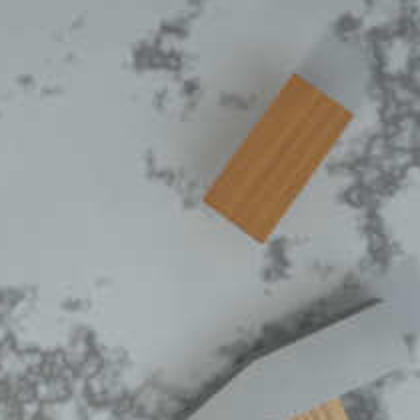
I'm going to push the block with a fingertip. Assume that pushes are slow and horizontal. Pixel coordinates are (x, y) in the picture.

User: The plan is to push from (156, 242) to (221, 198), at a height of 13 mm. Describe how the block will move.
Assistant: It slides along with almost no turn.
